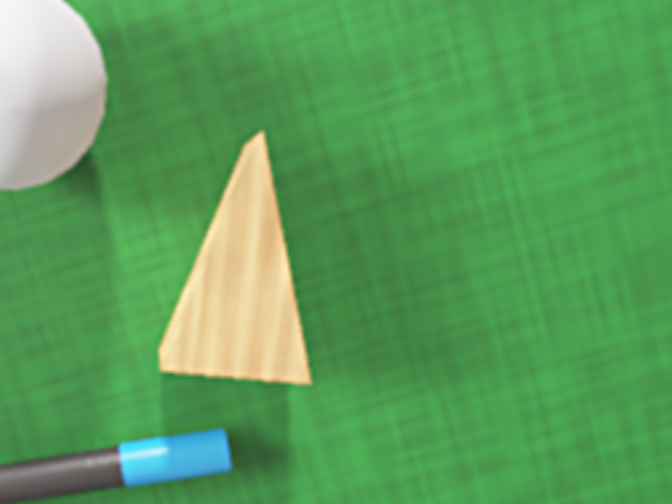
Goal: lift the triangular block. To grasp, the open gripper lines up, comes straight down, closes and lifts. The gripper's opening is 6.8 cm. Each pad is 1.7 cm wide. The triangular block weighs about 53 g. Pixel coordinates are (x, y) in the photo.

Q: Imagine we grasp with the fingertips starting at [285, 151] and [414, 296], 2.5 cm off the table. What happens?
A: A finger hits the triangular block on the way in.
